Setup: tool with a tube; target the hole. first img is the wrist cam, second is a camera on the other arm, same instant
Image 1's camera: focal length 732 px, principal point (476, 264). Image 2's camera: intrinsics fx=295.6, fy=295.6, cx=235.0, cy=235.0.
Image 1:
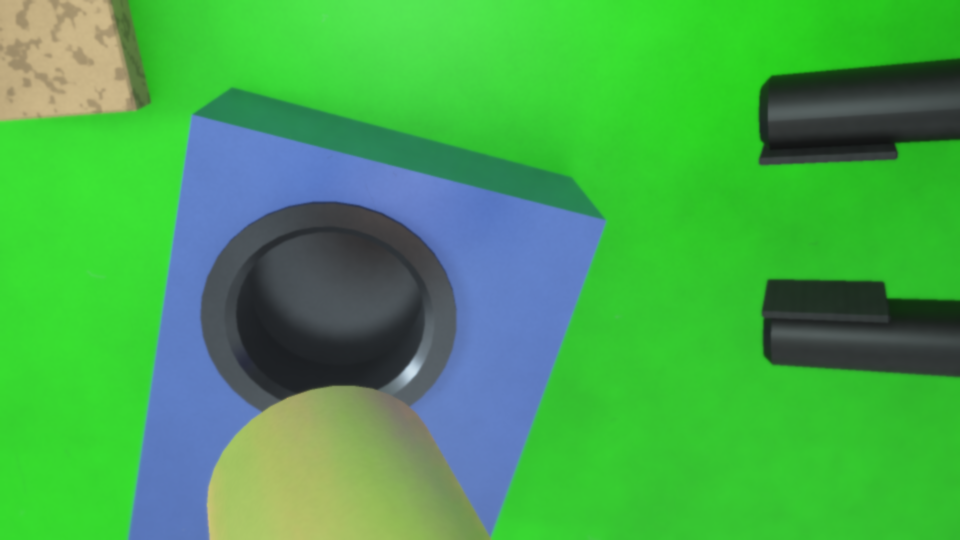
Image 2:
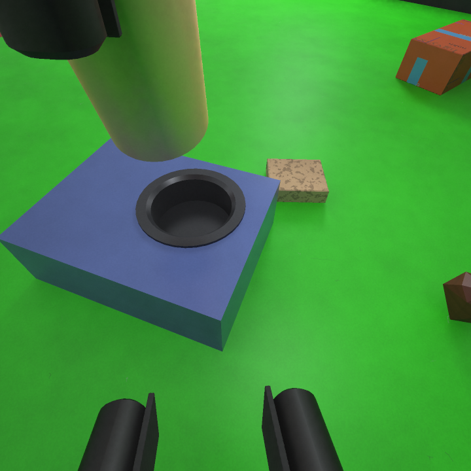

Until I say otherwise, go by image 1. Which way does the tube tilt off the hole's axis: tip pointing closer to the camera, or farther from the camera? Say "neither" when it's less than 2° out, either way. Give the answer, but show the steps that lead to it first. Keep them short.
Tip at (328, 486)
10 mm back along its center line: (340, 526)
If it were straight, that would be at (321, 529)
The difference has a component of 3.6 px closer to the camera
At about 5.22 px/mm, that's 3.6 / 5.22 = 0.7 mm
Its tail end leans asin(0.7 / 10) = 4° that way, so its tip points farther from the camera
=> Farther

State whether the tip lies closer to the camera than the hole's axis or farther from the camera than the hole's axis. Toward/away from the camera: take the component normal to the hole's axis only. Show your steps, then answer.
Image 1: tip at (328, 486), hole at (330, 324)
Image 2: tip at (159, 121), hole at (191, 202)
Let g be the gap along the axis, d the offset away from image 1's camera, and s the offset to the right in image 1
s ≈ 4.8 mm
In image 1 it looks 26.4 mm out along the axis: 0.45 g + 0.89 d - 0.03 s = 26.4
In image 2 it looks 32.2 mm out along the axis: 0.72 g + 0.33 d - 0.61 s = 32.2
Solving: g = 45.7 mm, d = 6.7 mm
=> Farther

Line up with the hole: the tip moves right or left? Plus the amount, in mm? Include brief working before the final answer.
Tip at (328, 486), hole at (330, 324)
Gap along the axis ≈ 46.0 mm
Pushed straight in, it lands at (348, 352)
Its miss has a component of 21.9 px right
Scale that way ≈ 4.57 px/mm
Offset = 21.9 / 4.57 = 4.8 mm
=> Left, 4.8 mm

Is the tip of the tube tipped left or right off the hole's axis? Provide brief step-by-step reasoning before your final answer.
Tip at (328, 486)
10 mm back along its center line: (340, 526)
If it were straight, that would be at (321, 529)
The difference has a component of 18.0 px right
At about 6.58 px/mm, that's 18.0 / 6.58 = 2.7 mm
Its tail end leans asin(2.7 / 10) = 16° that way, so its tip points left
=> Left
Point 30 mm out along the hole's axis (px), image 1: (315, 398)
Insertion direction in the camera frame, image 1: [-0.09, -0.37, 0.92]
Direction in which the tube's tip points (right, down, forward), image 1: [-0.37, -0.34, 0.86]
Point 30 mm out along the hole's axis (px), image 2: (184, 152)
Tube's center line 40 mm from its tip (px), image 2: (122, 6)
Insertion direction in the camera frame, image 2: [-0.02, 0.63, 0.77]
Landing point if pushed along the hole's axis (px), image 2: (176, 206)
